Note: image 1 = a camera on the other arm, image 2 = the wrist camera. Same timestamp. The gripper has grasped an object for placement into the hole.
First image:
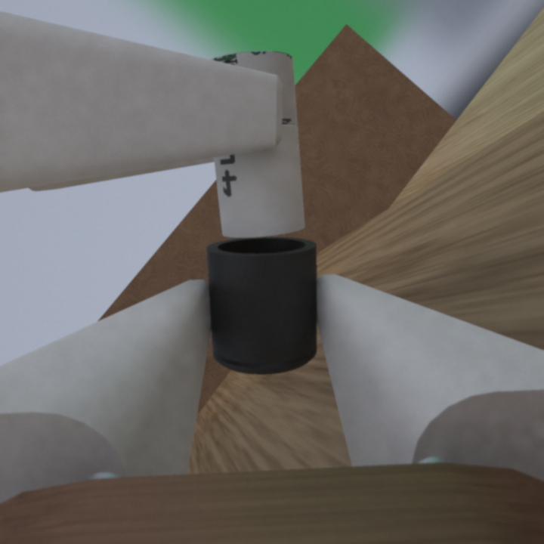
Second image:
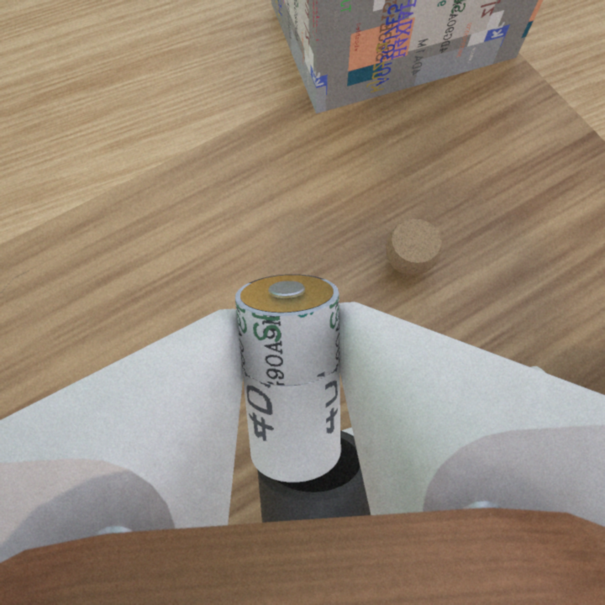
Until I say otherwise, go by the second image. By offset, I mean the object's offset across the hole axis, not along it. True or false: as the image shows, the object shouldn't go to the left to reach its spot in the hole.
True
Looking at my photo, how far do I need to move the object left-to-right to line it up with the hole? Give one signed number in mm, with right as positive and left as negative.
+5.3 mm
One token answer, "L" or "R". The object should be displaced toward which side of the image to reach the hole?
R
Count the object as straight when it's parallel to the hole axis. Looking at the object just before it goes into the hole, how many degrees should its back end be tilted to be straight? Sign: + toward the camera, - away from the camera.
-3.6°
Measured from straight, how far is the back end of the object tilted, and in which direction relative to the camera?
3.6°, toward the camera
